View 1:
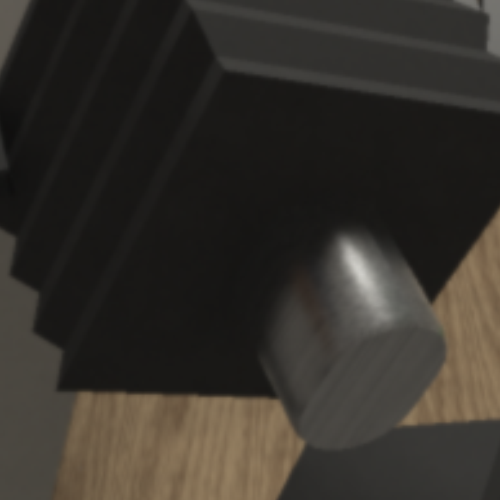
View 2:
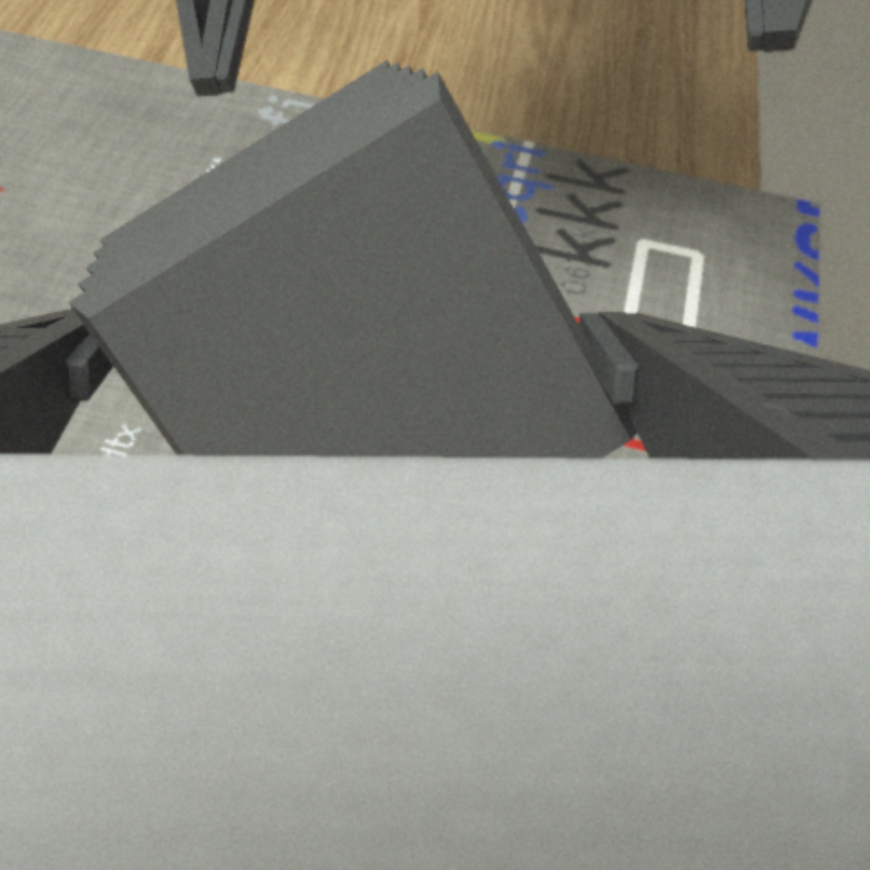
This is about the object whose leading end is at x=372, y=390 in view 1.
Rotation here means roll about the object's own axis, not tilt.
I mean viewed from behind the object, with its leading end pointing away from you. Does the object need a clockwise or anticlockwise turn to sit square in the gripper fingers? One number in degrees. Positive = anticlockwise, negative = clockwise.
-31
